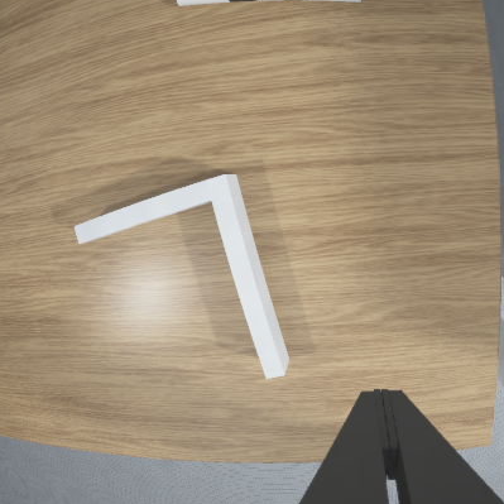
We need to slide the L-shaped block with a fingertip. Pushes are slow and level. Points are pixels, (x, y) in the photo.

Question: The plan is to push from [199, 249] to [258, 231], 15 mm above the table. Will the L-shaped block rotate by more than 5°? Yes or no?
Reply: No

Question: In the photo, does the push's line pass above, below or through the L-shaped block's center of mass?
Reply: Through it

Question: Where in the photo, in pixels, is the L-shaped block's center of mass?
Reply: [201, 247]

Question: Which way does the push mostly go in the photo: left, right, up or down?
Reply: right
